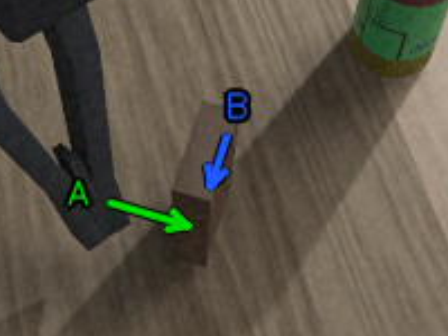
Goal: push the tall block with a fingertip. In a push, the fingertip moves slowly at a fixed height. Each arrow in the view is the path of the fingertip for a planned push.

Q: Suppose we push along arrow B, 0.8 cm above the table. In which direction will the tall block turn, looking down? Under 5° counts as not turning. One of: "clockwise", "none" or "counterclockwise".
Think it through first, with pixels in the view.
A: The push goes from (226, 136) to (210, 186).
In the view, it goes mostly down.
The center of mass is at (203, 187). Projected to the push's height, it's at (202, 212).
The push's line passes through the center of mass.
Pushing down, through the center of mass, slides it with almost no turn.
Answer: none
